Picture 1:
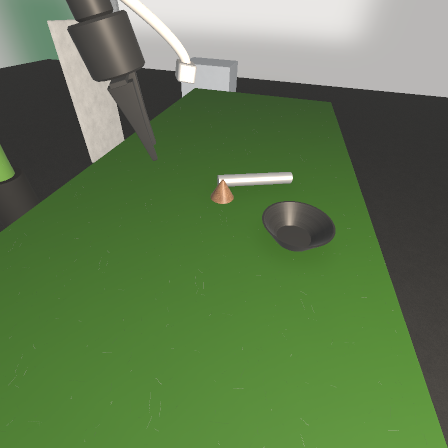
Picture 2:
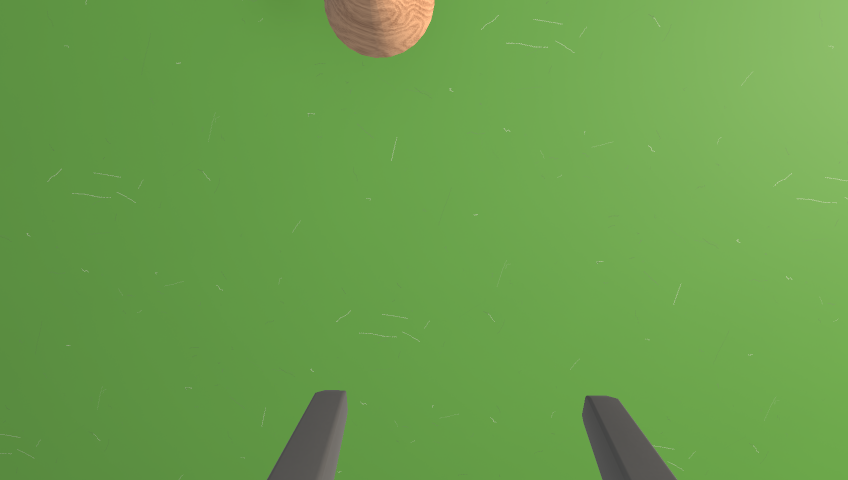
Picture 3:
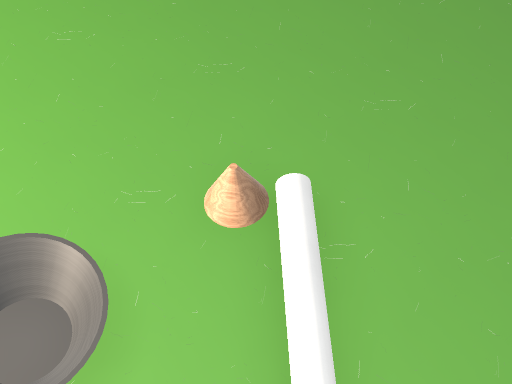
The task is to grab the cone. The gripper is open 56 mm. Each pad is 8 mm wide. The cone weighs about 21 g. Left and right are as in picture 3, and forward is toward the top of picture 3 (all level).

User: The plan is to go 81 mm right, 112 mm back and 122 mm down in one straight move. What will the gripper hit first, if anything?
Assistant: The cone
